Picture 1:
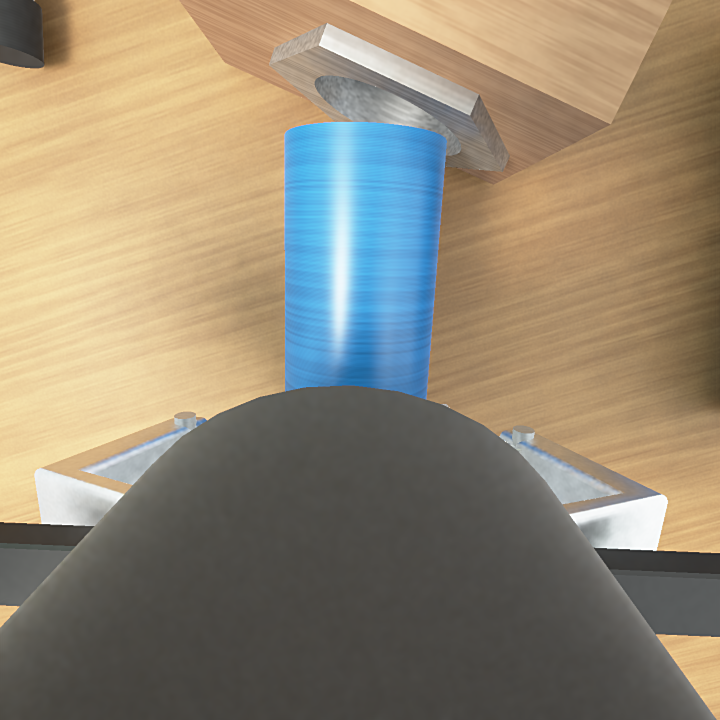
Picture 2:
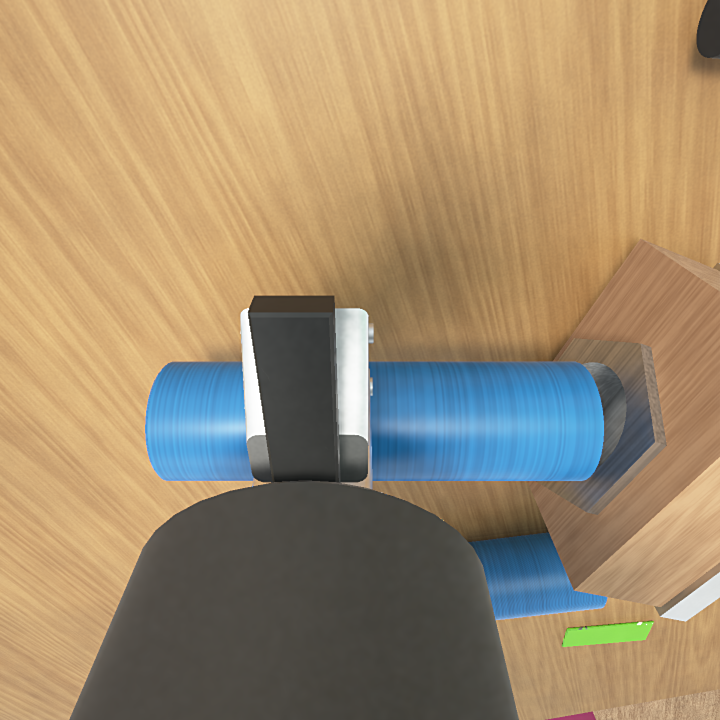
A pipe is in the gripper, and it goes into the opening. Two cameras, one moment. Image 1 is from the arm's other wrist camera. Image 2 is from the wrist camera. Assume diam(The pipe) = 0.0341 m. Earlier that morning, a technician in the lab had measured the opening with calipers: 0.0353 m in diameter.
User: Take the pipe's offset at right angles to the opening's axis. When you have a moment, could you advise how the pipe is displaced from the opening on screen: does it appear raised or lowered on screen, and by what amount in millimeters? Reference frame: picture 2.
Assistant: Lowered, 1.3 mm
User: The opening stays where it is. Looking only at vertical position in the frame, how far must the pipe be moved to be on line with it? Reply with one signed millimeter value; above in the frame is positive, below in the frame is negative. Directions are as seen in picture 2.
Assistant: +1.3 mm
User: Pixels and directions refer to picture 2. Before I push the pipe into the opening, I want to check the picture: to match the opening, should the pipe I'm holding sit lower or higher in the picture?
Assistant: higher
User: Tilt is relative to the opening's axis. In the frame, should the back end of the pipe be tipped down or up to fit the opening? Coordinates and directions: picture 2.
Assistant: up
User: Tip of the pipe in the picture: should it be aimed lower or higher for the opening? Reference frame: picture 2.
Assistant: lower
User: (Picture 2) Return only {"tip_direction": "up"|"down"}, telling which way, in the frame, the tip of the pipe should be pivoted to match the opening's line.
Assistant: {"tip_direction": "down"}
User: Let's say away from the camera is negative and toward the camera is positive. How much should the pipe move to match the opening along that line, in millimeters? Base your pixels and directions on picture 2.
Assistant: -6.9 mm
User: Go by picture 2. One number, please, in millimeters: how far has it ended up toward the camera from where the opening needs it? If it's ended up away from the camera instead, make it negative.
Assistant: +6.9 mm
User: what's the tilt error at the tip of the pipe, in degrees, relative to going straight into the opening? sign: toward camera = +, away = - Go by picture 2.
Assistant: +13°
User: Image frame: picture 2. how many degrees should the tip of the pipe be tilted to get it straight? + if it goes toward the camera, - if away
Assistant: -13°
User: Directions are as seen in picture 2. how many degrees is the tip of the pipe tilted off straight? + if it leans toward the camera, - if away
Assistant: +13°
